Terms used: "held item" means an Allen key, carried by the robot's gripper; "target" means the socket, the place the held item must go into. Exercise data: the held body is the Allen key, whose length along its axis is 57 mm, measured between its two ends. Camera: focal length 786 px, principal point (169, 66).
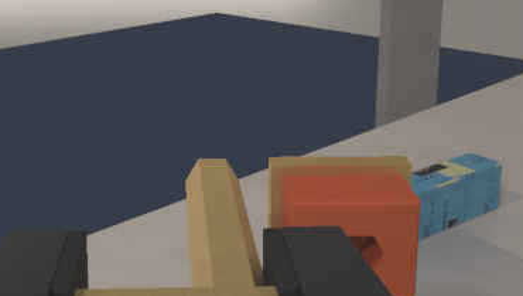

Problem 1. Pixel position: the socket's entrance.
(360, 255)
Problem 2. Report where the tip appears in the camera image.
(211, 179)
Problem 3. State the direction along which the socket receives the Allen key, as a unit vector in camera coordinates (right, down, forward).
[0.02, -0.23, 0.97]
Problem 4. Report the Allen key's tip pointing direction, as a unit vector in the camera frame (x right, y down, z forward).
[0.00, -0.18, 0.98]
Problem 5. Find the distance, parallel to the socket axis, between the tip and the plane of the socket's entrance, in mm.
14 mm
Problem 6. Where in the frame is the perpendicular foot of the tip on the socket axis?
(376, 290)
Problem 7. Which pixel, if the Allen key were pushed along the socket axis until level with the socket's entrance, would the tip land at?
(209, 153)
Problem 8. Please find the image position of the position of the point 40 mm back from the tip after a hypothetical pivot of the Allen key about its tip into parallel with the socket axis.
(221, 292)
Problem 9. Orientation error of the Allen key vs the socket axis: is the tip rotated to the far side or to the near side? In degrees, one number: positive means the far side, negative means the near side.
+2
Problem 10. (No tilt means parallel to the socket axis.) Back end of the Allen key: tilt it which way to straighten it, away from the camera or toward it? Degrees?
Away from the camera, 2°
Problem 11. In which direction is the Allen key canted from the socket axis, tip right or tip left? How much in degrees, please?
Left, 2°
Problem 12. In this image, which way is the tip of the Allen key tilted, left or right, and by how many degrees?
Left, 2 degrees
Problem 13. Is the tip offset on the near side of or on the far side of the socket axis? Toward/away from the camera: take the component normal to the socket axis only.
Near side
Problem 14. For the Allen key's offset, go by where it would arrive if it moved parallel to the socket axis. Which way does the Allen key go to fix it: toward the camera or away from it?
Away from the camera, 30 mm.
